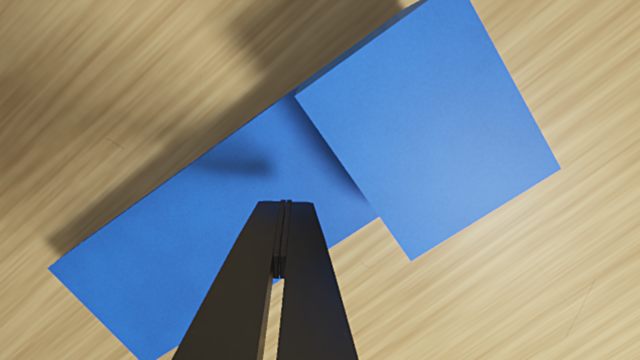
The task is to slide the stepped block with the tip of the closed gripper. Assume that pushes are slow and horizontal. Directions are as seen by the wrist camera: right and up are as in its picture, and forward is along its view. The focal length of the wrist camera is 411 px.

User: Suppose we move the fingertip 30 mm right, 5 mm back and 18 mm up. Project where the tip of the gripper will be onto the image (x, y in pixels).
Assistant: (386, 149)

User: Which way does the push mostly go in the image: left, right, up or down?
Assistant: right

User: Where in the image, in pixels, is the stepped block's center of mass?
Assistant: (316, 173)

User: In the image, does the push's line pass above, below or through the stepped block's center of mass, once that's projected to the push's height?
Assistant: Through it

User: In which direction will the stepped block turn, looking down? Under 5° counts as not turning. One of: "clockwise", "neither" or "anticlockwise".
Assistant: neither
